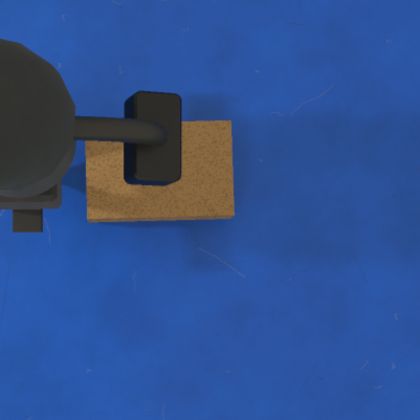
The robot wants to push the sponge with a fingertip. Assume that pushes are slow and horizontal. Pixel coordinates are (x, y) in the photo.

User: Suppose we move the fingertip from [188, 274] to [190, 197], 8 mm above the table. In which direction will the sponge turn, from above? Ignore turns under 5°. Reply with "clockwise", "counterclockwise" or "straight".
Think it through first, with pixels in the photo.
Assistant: In the photo, it goes mostly up.
The center of mass is at [158, 172].
The push's line passes right of the center of mass.
Pushing up, right of the center of mass, turns it counterclockwise.
Answer: counterclockwise
